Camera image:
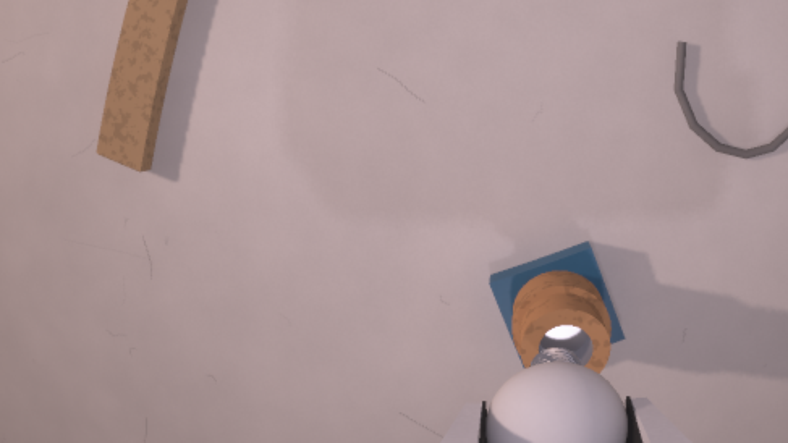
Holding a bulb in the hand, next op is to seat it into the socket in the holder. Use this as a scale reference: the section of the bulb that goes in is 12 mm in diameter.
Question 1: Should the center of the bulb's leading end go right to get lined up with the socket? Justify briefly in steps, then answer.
Leading end at [555, 369], socket at [565, 349]
Gap along the axis ≈ 11.8 mm
Pushed straight in, it lands at [553, 349]
Its miss has a component of 12.6 px left
Scale that way ≈ 4.19 px/mm
Offset = 12.6 / 4.19 = 3.0 mm
Final answer: yes
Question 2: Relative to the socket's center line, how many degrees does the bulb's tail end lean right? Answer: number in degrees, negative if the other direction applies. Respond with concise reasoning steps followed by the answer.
Leading end at [555, 369]
30 mm back along its center line: [556, 434]
If it were straight, that would be at [565, 434]
The difference has a component of 8.9 px left
At about 5.63 px/mm, that's 8.9 / 5.63 = 1.6 mm
Its tail end leans asin(1.6 / 30) = 3° that way, so its leading end points right
Final answer: -3
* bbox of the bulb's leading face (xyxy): [530, 346, 581, 391]
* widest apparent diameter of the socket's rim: 55 px
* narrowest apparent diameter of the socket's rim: 47 px
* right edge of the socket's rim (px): [592, 345]
